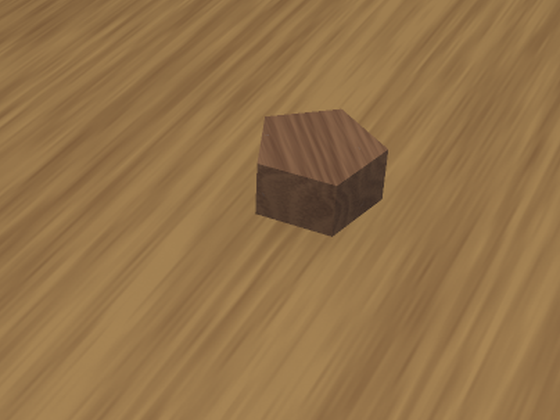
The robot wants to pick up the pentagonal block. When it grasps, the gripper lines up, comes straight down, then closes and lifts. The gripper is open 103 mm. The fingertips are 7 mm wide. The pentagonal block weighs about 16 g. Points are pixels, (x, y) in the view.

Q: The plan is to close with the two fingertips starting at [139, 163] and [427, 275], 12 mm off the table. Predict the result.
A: The fingers miss it, and close on air.
